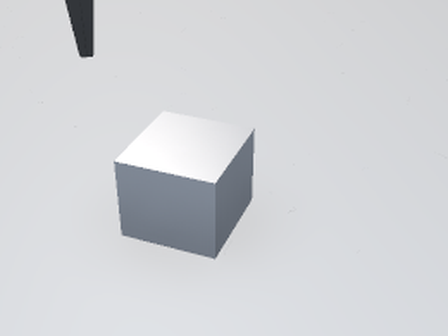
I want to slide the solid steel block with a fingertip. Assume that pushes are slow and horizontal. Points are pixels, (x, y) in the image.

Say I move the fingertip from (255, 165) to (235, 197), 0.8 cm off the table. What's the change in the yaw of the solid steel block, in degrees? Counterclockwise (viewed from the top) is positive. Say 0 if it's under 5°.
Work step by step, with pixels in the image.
In the image, it goes mostly down.
The center of mass is at (188, 181). Projected to the push's height, it's at (188, 202).
The push's line passes right of the center of mass.
Pushing down, right of the center of mass, turns it clockwise.
Answer: -16
